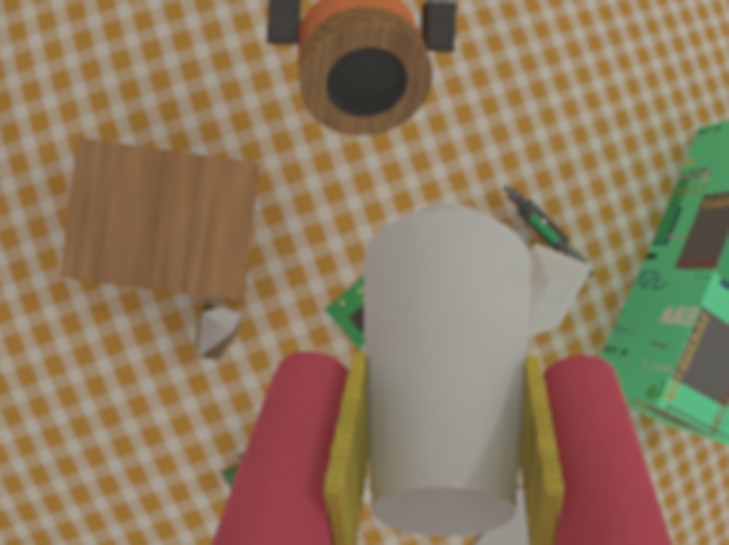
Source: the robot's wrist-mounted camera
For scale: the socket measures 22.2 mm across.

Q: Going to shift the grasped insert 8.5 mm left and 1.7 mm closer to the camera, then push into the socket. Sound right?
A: Not yet. Swing the grasped insert's back end 13 degrees right and 3 degrees farther from the camera, pivoting on its tip. Then make that move, and guide it straight in.
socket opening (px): (367, 83)
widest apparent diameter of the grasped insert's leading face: 92 px
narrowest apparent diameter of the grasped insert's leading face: 64 px
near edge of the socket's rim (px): (357, 48)
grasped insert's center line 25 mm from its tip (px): (446, 338)
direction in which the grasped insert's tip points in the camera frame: [0.02, -0.64, 0.77]
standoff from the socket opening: 58.6 mm
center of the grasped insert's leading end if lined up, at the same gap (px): (404, 242)
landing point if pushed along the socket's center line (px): (399, 80)
